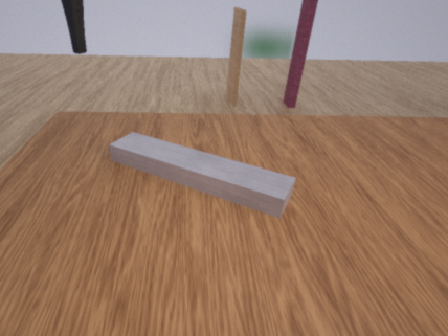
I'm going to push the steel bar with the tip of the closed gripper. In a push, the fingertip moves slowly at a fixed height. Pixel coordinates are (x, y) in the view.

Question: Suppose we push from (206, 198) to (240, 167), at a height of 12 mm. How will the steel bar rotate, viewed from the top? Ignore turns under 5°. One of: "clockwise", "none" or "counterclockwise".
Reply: counterclockwise
